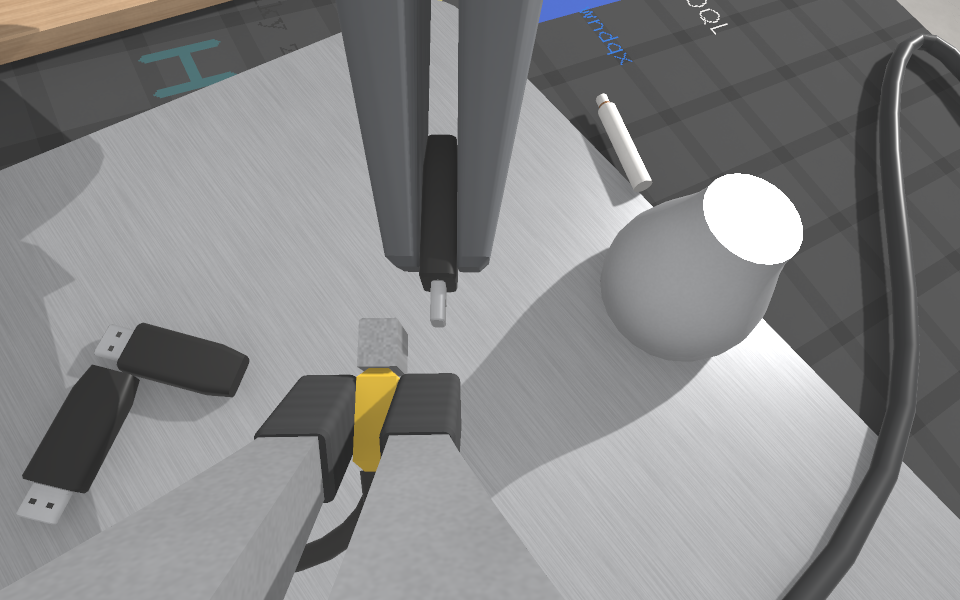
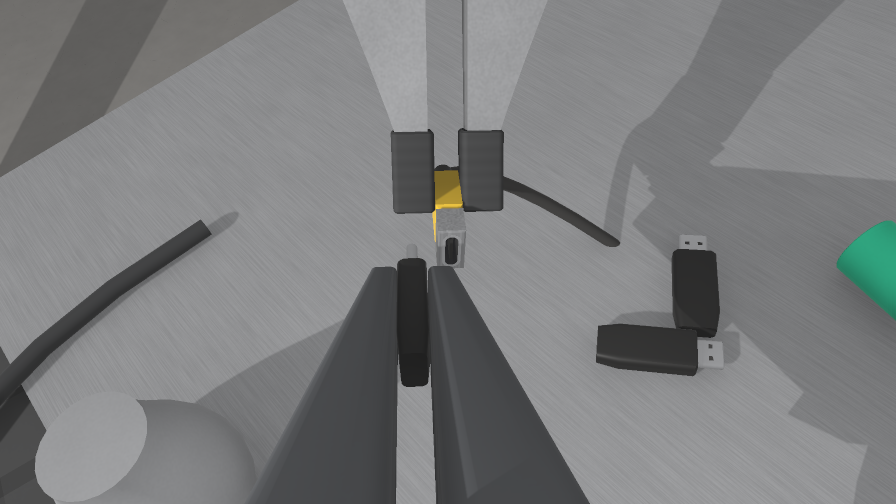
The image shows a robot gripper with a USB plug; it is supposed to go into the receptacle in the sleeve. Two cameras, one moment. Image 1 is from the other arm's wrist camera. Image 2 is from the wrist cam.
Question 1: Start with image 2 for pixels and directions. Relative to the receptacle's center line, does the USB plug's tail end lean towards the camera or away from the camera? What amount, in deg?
3° towards

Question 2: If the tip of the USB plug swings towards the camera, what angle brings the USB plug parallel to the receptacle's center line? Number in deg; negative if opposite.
3

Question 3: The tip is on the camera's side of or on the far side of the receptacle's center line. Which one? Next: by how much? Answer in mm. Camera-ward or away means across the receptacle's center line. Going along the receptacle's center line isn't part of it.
0.4 mm to the far side
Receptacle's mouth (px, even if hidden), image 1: [385, 325]
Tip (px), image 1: [437, 324]
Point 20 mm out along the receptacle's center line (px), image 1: [388, 218]
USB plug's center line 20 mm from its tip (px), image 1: [440, 215]
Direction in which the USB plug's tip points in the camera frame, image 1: [-0.01, 0.98, -0.20]
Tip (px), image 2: [412, 256]
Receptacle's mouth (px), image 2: [451, 251]
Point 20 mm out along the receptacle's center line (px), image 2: [458, 317]
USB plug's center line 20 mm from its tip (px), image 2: [413, 319]
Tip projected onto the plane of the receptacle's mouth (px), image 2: [412, 255]
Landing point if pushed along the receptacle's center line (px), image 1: [437, 326]
